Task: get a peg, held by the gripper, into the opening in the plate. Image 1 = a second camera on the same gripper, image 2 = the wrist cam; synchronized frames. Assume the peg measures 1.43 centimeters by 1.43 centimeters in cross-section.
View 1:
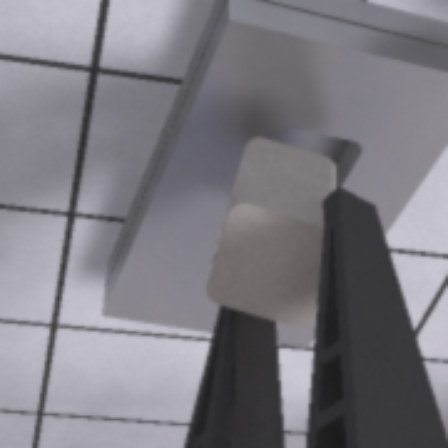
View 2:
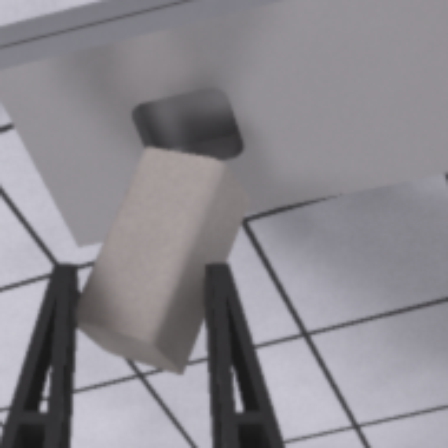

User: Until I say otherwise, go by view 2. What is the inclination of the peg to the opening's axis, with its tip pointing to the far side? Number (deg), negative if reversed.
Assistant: -22
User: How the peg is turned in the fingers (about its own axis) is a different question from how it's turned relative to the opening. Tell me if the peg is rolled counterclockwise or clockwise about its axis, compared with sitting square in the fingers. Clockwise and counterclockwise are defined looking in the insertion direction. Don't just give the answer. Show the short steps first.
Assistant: Across its tip, its midline runs from [158, 168] to [238, 183]
Square in the fingers, that would run from [154, 159] to [241, 192]
So it's rolled about 25° counterclockwise
Answer: Counterclockwise
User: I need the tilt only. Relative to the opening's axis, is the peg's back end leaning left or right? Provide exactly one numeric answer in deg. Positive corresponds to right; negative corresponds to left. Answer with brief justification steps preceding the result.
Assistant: Tip at [197, 175]
20 mm back along its center line: [148, 293]
If it were straight, that would be at [201, 277]
The difference has a component of 54.3 px left
At about 7.02 px/mm, that's 54.3 / 7.02 = 7.7 mm
Its back end leans asin(7.7 / 20) = 23° that way, so its tip points right
Answer: -23
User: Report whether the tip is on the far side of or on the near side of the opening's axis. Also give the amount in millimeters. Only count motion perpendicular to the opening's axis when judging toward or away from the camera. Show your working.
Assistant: View 2: tip at [197, 175], opening at [188, 131]
View 1: tip at [281, 189], opening at [304, 164]
Let g be the gap along the axis, d the offset away from view 2's camera, and s the offset to the right in view 2
s ≈ 1.1 mm
In view 2 it looks 6.9 mm out along the axis: 0.67 g + 0.74 d = 6.9
In view 1 it looks 3.6 mm out along the axis: 0.76 g - 0.39 d + 0.52 s = 3.6
Solving: g = 6.0 mm, d = 3.9 mm
Answer: 3.9 mm to the far side
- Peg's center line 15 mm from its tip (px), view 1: [276, 226]
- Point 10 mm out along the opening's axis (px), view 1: [307, 215]
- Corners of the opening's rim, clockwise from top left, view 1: [275, 124], [367, 144], [331, 202], [243, 185]
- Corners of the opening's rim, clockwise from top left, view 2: [126, 106], [223, 84], [247, 155], [156, 174]
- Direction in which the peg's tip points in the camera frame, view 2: [0.38, -0.84, 0.39]
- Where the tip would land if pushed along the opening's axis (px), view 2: [196, 149]
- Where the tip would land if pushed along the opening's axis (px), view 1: [280, 160]
